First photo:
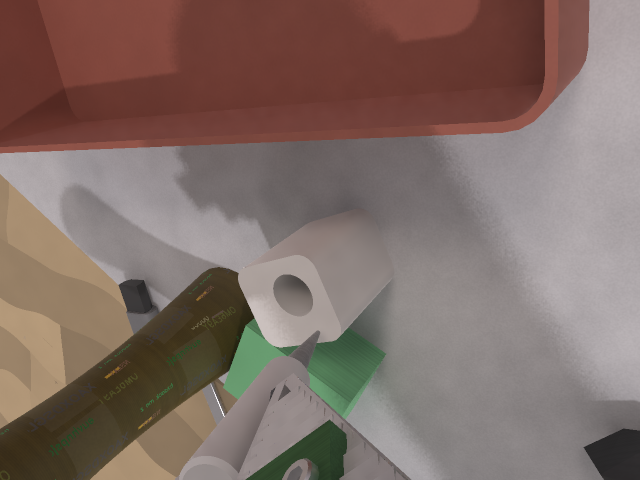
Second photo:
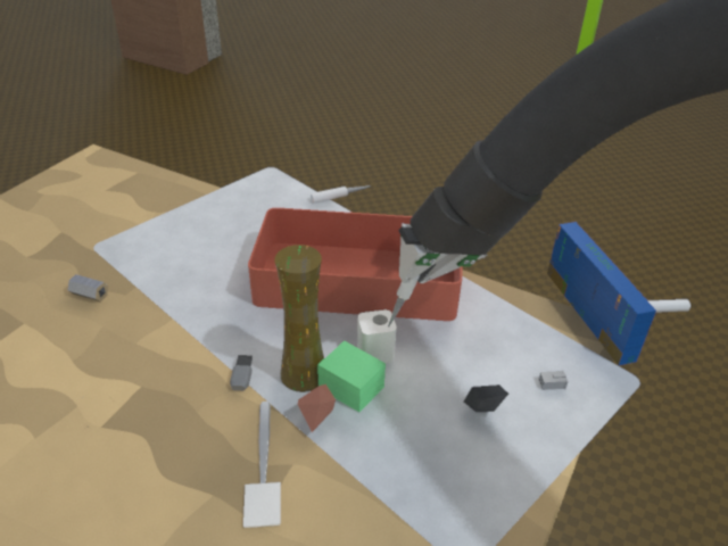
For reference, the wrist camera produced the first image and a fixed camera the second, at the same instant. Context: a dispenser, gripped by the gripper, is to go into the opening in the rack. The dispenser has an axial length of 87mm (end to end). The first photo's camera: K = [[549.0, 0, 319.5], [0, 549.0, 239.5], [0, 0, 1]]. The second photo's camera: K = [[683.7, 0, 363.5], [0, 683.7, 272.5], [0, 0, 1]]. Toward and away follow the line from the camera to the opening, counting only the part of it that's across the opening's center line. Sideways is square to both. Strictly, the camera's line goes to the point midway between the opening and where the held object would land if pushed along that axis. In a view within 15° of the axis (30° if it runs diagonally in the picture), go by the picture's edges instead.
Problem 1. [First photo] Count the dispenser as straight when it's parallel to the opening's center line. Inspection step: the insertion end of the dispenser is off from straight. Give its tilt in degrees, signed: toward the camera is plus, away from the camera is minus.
-23°
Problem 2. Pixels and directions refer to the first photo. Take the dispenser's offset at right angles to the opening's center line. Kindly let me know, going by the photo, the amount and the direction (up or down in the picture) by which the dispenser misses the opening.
Down, 14.7 mm
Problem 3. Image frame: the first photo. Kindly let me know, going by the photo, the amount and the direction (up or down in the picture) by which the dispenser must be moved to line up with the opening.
Up, 14.7 mm
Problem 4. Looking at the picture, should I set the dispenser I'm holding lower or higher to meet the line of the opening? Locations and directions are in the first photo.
higher
